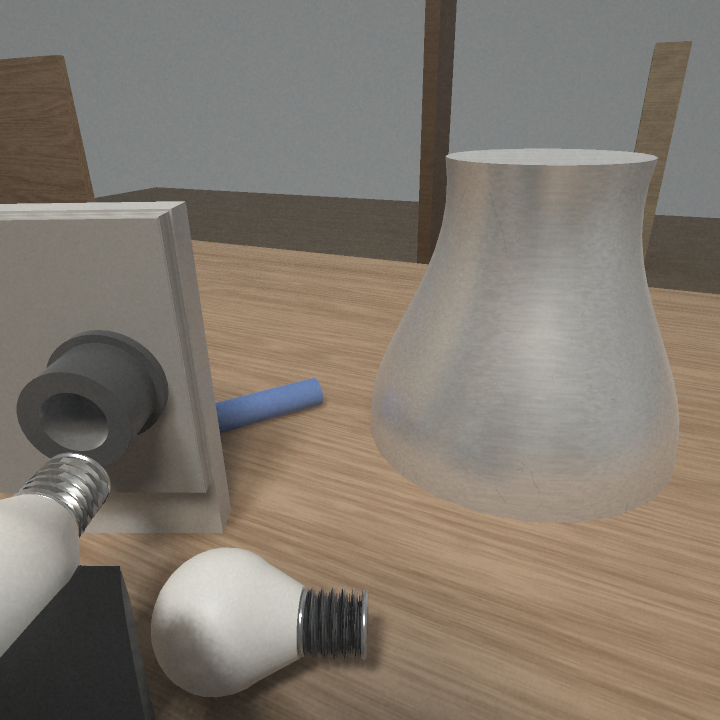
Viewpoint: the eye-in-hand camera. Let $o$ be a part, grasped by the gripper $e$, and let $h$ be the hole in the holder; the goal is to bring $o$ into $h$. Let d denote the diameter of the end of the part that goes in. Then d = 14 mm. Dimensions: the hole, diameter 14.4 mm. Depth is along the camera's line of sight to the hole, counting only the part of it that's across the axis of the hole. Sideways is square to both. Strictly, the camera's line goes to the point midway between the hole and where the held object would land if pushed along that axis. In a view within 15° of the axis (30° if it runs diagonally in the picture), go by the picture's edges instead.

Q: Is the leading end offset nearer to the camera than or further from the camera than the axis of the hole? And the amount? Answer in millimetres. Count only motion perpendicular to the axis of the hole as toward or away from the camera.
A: further, 3.0 mm

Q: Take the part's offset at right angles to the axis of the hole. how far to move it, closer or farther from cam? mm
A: closer, 3.0 mm

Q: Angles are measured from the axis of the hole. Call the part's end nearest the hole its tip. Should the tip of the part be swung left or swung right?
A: It should be swung left.

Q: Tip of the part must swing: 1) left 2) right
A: 1
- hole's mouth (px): (74, 422)
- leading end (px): (78, 479)
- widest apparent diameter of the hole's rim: 72 px
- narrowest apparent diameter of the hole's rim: 54 px
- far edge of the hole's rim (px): (57, 443)
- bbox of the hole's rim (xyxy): [39, 393, 108, 450]
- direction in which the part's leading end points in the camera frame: [0.02, -0.39, 0.92]
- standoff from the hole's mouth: 9.5 mm
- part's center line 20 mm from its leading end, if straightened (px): (20, 554)
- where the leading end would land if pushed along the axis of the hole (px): (99, 452)
